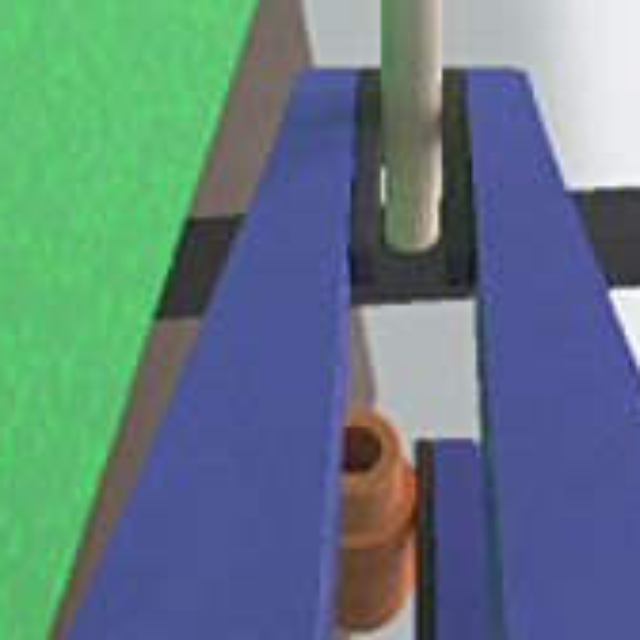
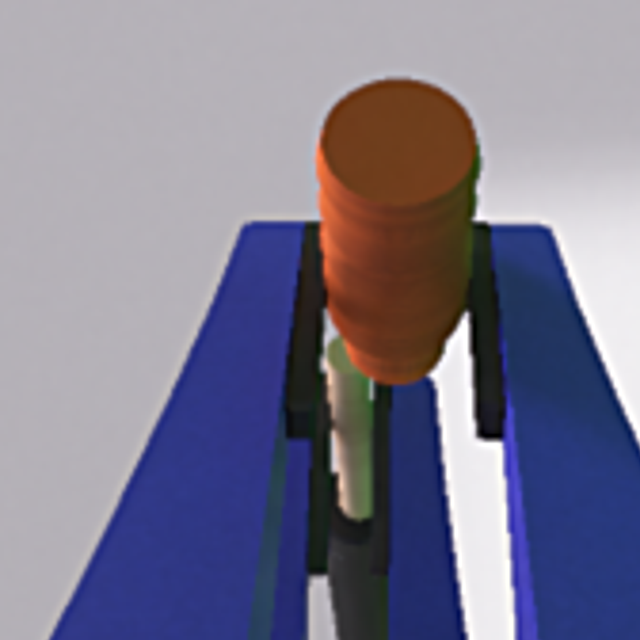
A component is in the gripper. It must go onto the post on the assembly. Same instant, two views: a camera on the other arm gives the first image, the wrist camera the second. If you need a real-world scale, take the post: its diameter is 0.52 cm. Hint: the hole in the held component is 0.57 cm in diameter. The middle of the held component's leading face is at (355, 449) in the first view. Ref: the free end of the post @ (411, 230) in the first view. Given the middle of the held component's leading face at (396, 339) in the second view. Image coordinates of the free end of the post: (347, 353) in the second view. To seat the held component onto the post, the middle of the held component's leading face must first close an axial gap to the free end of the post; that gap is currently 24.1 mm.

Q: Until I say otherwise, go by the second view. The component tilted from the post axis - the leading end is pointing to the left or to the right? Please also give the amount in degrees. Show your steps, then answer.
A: Leading end at (396, 339)
30 mm back along its center line: (398, 163)
If it were straight, that would be at (394, 162)
The difference has a component of 3.9 px to the right
At about 12.71 px/mm, that's 3.9 / 12.71 = 0.3 mm
Its rear end leans asin(0.3 / 30) = 1° that way, so its leading end points to the left
So: left, 1°

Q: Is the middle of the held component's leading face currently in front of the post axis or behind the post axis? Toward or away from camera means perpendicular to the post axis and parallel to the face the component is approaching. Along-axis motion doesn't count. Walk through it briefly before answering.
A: The second view: leading end at (396, 339), post at (347, 353)
The first view: leading end at (355, 449), post at (411, 230)
Let g be the gap along the axis, d the offset away from the second view's camera, and s the offset to the right in the second view
s ≈ 5.2 mm
In the second view it looks 0.9 mm out along the axis: 0.45 g + 0.89 d - 0.03 s = 0.9
In the first view it looks 22.9 mm out along the axis: 0.59 g - 0.8 d - 0.05 s = 22.9
Solving: g = 24.2 mm, d = -11.1 mm
So: in front
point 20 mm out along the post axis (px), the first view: (411, 340)
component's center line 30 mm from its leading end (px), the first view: (360, 571)
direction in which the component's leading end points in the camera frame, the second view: [-0.03, 0.59, 0.80]
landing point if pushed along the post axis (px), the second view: (397, 439)
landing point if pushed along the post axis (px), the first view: (348, 323)

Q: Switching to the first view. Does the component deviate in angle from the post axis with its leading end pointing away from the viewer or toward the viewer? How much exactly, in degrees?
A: 0°
